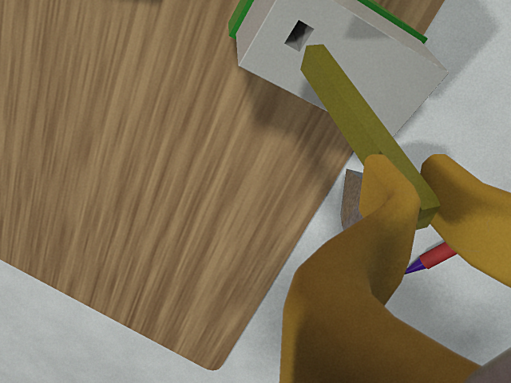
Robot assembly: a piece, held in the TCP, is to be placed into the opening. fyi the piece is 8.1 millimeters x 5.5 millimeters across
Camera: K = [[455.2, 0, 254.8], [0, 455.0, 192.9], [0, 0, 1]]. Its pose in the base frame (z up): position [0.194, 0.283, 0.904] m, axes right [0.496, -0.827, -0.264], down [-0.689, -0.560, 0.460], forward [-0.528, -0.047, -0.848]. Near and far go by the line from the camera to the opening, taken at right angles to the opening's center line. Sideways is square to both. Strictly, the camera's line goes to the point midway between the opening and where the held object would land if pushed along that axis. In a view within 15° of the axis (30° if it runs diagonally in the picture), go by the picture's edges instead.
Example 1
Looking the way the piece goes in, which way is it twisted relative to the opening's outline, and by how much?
Counterclockwise, 24°
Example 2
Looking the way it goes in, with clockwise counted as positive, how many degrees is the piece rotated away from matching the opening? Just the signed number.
-24
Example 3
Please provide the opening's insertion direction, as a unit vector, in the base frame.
[0.00, 0.37, -0.93]
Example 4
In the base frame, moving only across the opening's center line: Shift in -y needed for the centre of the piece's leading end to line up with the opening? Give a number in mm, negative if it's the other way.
-1.9
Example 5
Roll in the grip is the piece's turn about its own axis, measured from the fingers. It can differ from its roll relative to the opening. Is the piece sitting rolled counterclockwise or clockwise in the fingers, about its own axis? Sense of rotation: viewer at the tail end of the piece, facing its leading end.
clockwise
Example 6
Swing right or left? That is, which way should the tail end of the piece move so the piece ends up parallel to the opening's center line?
left
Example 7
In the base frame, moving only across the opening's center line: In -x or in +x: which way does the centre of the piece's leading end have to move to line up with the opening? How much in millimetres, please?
-x, 0.2 mm
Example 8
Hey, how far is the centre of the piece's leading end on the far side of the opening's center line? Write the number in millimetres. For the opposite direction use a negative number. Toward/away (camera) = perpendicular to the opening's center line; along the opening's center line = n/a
+1.5
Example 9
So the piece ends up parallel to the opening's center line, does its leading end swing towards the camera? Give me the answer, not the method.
no
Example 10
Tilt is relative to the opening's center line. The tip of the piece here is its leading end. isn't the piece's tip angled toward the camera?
yes
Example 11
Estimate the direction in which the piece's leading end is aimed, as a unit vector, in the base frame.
[0.05, 0.67, -0.74]
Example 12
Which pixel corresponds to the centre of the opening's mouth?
(299, 36)
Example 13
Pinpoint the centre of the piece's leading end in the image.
(311, 57)
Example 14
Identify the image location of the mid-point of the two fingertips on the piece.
(400, 181)
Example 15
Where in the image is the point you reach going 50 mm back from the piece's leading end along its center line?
(398, 181)
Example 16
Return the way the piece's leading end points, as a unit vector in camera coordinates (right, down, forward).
[-0.33, -0.75, 0.57]
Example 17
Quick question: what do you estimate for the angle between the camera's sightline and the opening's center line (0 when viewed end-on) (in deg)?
22°
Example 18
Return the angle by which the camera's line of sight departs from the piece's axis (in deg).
44°
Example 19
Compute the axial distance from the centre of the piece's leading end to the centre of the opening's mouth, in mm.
14.4 mm
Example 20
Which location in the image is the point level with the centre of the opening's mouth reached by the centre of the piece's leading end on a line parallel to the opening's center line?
(304, 38)
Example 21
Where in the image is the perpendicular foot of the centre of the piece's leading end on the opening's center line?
(305, 54)
